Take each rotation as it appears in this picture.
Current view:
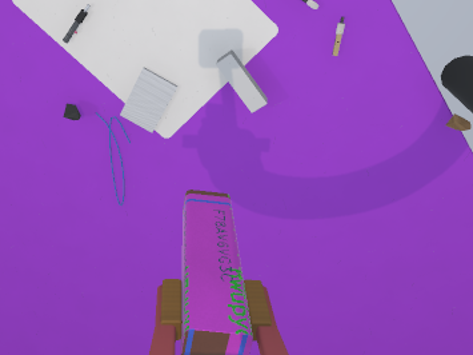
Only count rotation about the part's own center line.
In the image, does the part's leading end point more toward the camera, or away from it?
Away
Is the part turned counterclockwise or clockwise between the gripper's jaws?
Clockwise
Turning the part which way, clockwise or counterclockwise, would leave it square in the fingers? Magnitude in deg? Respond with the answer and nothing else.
Counterclockwise, 6°
